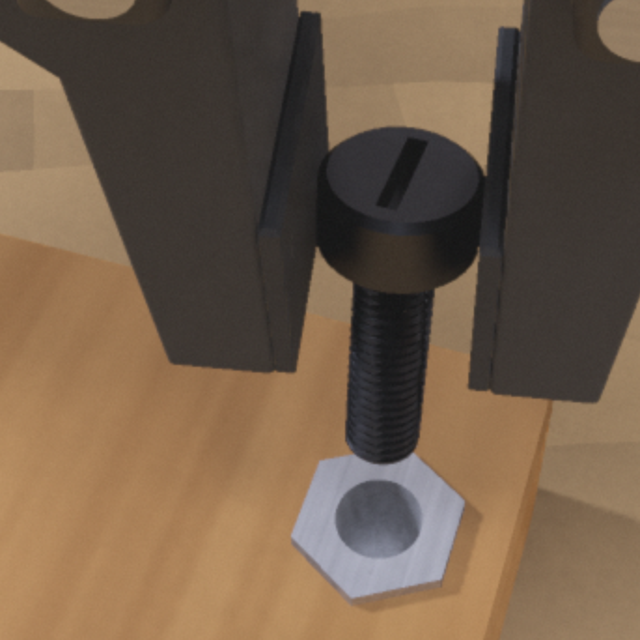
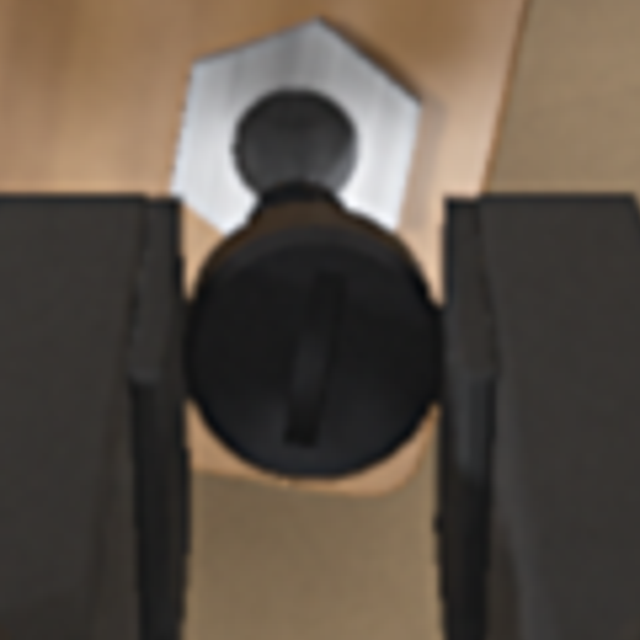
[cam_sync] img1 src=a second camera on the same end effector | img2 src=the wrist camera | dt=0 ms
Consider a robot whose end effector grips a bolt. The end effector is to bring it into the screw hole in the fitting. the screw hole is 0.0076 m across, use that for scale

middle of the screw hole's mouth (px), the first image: (378, 518)
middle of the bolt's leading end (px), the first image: (382, 437)
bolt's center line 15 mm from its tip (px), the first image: (392, 300)
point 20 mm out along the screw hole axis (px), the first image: (381, 389)
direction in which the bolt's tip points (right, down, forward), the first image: [-0.06, 0.76, 0.65]
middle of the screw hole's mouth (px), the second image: (295, 149)
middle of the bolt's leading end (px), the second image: (298, 231)
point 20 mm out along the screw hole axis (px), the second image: (297, 278)
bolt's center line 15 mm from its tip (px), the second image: (306, 295)
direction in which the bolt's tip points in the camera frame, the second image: [-0.03, -0.24, 0.97]
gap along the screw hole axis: 1.3 cm
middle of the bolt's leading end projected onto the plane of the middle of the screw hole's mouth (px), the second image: (297, 149)
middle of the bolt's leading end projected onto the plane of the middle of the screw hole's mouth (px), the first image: (379, 518)
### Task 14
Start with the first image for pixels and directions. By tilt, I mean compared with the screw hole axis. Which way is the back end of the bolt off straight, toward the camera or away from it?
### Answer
Away from the camera, by 9°.
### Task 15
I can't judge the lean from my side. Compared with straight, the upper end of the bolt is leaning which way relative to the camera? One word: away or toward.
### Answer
away
